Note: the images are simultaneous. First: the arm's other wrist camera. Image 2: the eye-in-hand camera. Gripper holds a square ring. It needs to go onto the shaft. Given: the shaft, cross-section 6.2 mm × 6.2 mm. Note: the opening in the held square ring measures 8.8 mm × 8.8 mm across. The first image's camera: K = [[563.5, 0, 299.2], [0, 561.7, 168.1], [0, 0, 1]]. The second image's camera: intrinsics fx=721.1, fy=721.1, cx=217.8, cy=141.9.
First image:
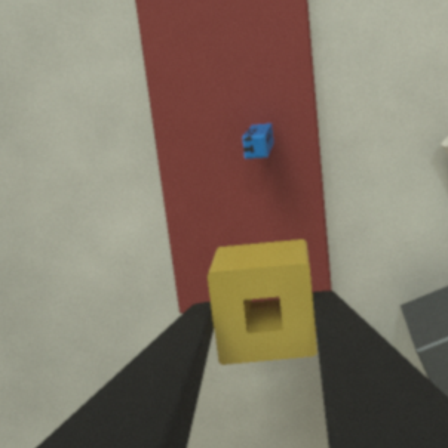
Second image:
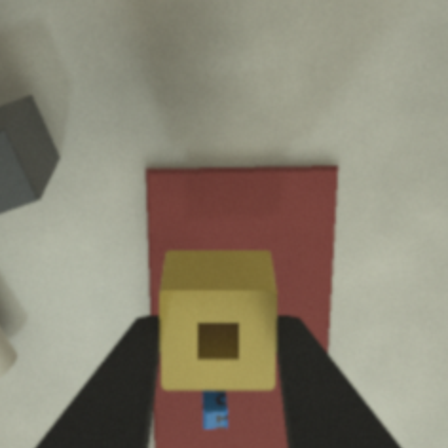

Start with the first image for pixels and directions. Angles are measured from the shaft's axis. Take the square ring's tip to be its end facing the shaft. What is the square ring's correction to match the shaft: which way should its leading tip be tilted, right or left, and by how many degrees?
Right, 3 degrees

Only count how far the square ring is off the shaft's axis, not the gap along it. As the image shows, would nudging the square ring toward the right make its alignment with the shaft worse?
Yes

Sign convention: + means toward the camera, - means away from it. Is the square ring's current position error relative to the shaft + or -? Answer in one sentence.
The error is -.

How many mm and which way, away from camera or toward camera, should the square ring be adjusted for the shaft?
34.9 mm toward the camera.
